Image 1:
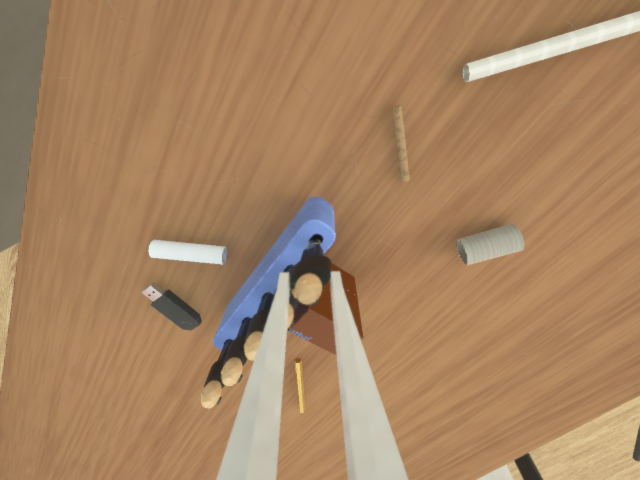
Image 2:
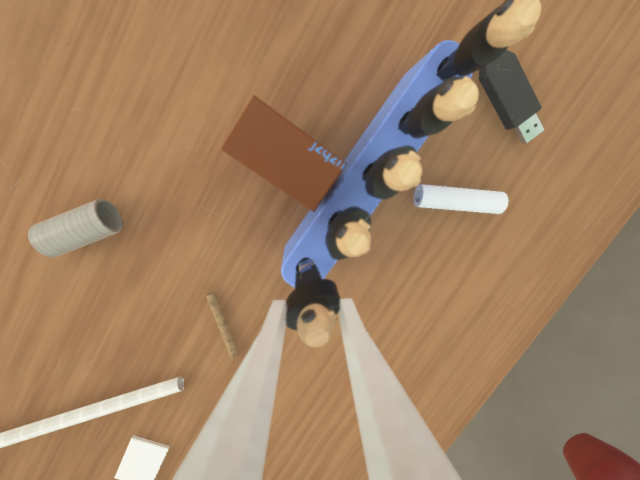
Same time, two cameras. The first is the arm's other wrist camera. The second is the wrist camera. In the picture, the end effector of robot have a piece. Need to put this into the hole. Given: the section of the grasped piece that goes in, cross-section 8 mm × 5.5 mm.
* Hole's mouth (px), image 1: (315,240)
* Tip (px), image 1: (314,243)
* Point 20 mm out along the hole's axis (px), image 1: (314,259)
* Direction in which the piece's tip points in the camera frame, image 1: [0.03, -0.39, 0.92]
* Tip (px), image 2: (306,264)
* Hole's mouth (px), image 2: (304,266)
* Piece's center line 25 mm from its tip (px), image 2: (310,290)
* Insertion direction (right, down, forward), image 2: [-0.08, -0.22, 0.97]
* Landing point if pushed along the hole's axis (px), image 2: (306,264)
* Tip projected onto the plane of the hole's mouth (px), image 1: (314,242)
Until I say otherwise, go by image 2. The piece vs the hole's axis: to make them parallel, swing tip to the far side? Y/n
Yes
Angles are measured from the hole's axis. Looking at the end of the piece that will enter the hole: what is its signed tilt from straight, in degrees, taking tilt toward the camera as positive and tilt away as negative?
6°
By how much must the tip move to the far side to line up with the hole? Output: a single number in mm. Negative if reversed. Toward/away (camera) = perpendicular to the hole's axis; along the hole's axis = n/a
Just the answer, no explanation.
1.3
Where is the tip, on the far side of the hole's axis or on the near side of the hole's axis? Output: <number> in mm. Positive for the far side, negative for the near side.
-1.3
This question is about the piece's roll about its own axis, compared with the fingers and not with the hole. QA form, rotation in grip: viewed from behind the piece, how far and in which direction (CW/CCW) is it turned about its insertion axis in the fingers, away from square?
25° CCW
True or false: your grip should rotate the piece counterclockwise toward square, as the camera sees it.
False
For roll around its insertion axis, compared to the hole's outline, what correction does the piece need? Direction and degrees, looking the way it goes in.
Counterclockwise 29°
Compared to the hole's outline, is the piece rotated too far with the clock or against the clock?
with
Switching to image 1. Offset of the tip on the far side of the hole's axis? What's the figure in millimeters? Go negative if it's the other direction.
1.4
